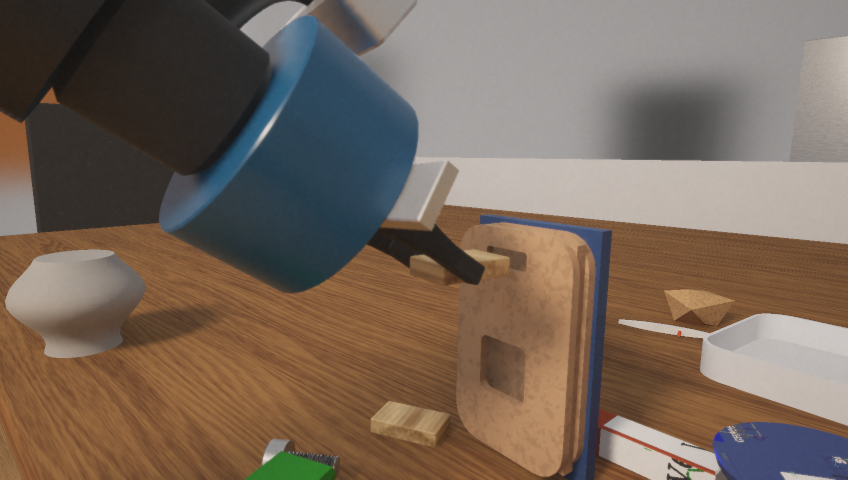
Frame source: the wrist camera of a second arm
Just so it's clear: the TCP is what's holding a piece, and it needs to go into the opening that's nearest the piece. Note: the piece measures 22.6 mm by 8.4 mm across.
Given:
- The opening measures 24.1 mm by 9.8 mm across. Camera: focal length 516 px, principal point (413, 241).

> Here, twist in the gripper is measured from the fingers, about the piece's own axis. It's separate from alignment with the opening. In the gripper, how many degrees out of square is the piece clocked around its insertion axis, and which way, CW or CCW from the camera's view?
5° CW

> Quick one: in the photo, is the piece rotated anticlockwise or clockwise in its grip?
It's rotated clockwise in its grip.

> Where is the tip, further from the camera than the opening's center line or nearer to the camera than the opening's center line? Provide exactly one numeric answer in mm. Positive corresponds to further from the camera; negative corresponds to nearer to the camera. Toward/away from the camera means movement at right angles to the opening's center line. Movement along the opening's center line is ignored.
2

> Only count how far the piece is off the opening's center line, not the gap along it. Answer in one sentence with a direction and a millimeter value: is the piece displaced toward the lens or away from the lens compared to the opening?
It is displaced 2 mm away from the lens.

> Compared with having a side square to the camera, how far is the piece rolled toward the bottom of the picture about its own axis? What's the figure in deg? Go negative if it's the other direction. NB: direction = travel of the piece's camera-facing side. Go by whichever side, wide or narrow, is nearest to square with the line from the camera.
16
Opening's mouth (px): (505, 259)
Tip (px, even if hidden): (490, 262)
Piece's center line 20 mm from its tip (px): (458, 266)
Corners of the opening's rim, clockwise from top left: (487, 245), (527, 253), (526, 275), (486, 265)
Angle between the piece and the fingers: 32°
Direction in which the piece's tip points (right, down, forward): [0.79, -0.07, 0.61]
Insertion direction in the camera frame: [0.79, -0.09, 0.60]
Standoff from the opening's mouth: 7 mm
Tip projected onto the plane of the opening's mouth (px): (501, 260)
